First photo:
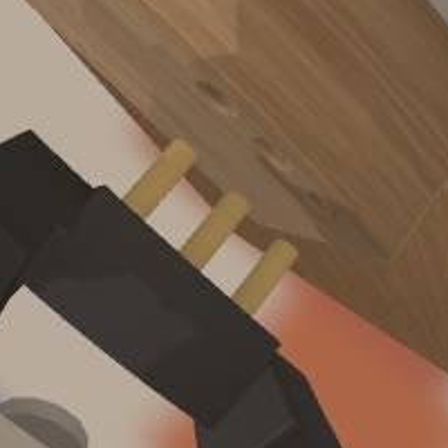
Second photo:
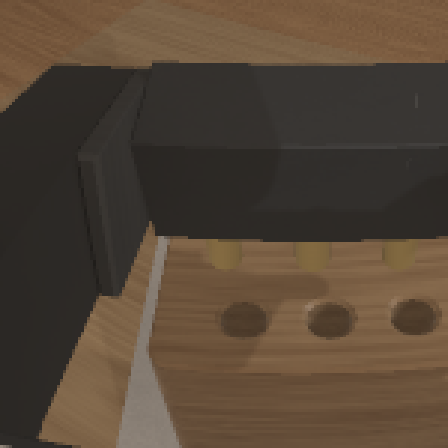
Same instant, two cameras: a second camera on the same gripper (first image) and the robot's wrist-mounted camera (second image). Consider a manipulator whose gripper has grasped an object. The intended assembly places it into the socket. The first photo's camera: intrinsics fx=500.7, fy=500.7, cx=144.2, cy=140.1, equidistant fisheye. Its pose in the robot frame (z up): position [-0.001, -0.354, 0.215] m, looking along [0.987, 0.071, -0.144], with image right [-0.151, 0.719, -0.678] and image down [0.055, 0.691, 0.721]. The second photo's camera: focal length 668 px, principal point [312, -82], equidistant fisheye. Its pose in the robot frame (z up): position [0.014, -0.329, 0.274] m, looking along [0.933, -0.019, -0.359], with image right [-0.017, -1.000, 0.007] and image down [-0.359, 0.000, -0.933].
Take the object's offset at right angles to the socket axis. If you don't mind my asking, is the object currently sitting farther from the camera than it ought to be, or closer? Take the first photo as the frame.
farther
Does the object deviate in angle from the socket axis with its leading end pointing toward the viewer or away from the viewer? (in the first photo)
away
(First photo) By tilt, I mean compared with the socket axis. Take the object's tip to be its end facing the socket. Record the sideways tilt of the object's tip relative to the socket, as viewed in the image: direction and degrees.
Left, 3°
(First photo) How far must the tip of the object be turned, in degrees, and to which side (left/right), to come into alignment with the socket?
3 degrees, right
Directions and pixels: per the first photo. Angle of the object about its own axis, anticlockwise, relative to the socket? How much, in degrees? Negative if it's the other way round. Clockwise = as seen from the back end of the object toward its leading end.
-1
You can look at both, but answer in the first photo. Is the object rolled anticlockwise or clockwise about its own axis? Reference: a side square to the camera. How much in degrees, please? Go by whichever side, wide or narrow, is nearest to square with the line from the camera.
clockwise, 19°
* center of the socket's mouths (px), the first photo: [271, 154]
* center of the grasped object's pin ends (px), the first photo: [238, 200]
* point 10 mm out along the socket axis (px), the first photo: [229, 203]
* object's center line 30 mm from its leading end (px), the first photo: [116, 346]
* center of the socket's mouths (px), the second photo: [329, 317]
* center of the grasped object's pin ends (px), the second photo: [312, 257]
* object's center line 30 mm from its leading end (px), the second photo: [312, 110]
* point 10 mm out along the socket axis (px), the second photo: [330, 275]
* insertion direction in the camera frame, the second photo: [-0.01, 0.93, 0.36]
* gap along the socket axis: 8 mm
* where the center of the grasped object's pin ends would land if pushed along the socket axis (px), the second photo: [312, 289]
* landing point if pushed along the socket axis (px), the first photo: [268, 165]
